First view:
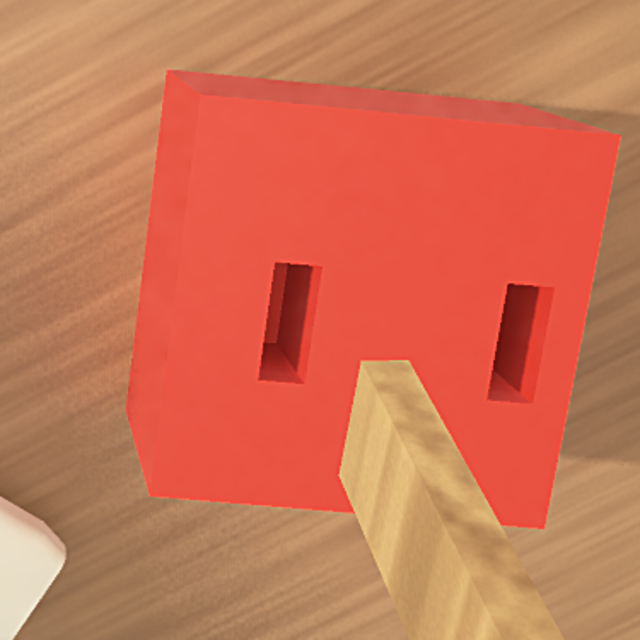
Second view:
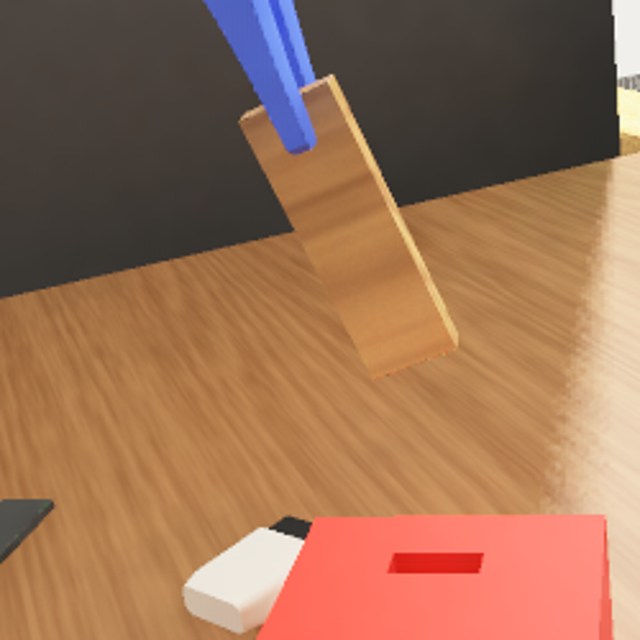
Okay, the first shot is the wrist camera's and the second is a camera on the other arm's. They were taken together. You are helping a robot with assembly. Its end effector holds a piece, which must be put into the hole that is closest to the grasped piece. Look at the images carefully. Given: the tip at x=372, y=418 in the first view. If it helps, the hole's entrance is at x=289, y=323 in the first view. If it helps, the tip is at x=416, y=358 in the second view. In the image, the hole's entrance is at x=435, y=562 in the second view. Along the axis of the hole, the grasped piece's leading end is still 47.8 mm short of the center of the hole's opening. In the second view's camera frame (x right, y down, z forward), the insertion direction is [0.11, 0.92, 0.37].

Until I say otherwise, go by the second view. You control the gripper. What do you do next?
Tilt the piece's rear end 18 deg right, pivoting on its tip. Twist it 4 deg clockwise, as seen from its rear end. Move the piece 1.4 mm left. Then push it straight in.
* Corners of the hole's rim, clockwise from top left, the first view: x=274, y=261, x=322, y=266, x=304, y=384, x=257, y=380
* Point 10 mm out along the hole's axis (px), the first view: x=303, y=341
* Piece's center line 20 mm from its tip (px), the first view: x=425, y=526
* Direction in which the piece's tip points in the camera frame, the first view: [-0.08, -0.50, 0.86]
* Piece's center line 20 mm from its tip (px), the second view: x=373, y=272
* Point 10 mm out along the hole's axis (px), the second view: x=430, y=522
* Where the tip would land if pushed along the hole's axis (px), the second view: x=442, y=562
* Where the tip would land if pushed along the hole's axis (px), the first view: x=291, y=315
